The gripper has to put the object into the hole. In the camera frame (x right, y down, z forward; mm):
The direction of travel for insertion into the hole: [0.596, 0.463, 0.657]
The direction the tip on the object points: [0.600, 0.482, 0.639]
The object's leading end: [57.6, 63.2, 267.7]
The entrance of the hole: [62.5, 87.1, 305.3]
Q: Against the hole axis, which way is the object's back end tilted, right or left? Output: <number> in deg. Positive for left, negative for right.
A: 0
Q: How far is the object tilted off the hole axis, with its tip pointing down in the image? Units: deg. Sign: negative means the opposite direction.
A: 2
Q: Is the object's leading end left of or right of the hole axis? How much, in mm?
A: Right, 22.6 mm
